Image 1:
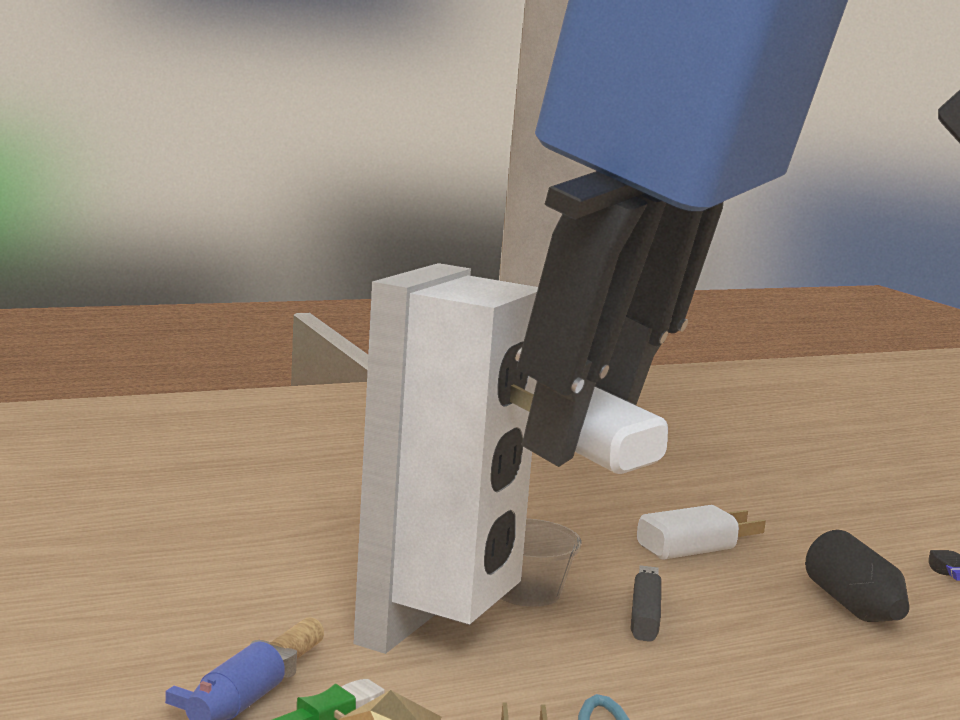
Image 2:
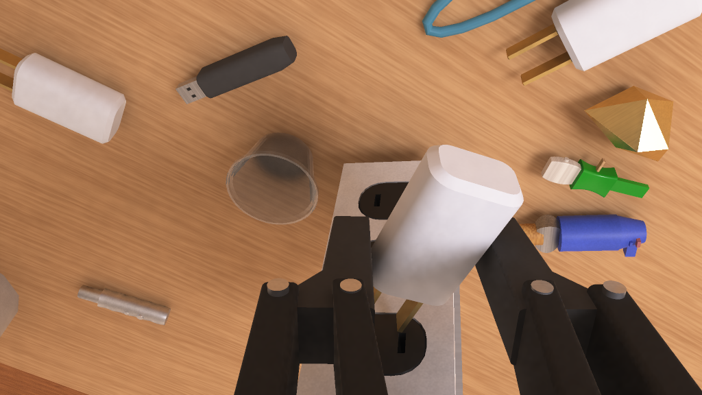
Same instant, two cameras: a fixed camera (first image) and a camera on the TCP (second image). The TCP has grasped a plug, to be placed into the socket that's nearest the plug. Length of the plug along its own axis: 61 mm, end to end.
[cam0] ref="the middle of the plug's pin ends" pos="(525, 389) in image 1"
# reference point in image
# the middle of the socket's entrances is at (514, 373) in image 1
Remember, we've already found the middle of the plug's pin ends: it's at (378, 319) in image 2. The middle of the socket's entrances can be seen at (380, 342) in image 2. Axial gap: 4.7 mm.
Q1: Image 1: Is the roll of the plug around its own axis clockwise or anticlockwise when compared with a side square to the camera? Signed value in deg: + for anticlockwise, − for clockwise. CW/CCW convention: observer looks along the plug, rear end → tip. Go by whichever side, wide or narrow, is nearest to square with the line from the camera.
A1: 32
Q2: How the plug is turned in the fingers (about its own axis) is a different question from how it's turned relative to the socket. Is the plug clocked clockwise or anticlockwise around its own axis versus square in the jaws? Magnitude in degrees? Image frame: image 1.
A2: 0°
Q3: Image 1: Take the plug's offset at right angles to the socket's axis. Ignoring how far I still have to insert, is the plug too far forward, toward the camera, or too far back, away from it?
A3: It's too far back.
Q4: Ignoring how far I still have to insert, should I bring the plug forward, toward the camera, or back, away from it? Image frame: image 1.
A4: I should bring it forward.
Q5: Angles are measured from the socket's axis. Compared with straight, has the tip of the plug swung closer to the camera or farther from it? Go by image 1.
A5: farther
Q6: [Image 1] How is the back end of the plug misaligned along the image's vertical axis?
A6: Tilted down
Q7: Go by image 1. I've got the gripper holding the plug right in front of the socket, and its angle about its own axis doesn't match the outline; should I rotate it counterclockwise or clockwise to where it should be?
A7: Rotate it 7° clockwise.
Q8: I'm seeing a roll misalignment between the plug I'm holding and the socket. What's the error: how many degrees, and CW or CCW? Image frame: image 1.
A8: 7° CCW
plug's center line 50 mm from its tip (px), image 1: (619, 435)
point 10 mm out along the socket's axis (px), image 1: (540, 378)
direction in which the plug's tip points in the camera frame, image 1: [-0.58, -0.28, 0.76]
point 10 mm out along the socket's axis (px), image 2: (376, 322)
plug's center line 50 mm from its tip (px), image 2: (456, 203)
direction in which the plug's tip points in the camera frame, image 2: [-0.35, 0.70, 0.63]
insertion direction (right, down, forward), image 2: [0.14, 0.75, 0.65]
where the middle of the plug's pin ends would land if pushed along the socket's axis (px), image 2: (380, 328)
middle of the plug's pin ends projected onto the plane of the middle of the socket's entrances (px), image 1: (513, 386)
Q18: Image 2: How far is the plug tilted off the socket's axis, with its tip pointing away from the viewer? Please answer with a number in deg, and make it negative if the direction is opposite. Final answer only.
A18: 4
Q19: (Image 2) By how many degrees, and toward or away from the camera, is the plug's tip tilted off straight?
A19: 4 degrees, away from the camera.
